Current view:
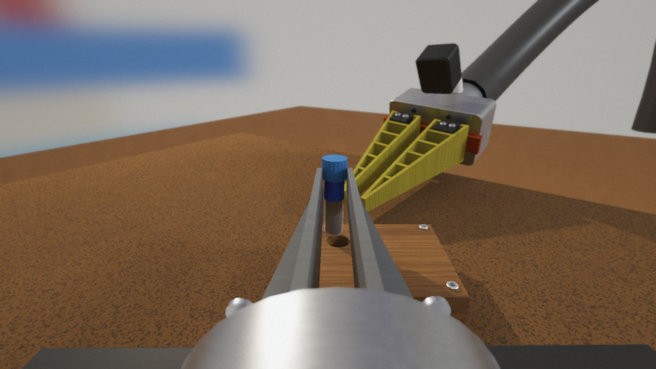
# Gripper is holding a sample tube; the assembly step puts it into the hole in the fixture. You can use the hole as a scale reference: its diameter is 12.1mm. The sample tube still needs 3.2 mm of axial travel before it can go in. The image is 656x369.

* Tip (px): (333, 232)
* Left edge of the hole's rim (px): (327, 240)
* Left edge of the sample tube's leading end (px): (325, 232)
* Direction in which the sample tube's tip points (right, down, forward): [-0.01, 0.93, 0.37]
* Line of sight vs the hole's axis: 57.4°
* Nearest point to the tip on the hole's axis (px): (338, 235)
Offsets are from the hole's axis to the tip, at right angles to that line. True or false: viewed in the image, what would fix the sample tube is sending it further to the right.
True
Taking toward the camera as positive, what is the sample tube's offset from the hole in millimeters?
-3 mm
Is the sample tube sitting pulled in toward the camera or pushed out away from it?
Pushed out away from the camera, 3 mm.
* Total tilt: 2.1°
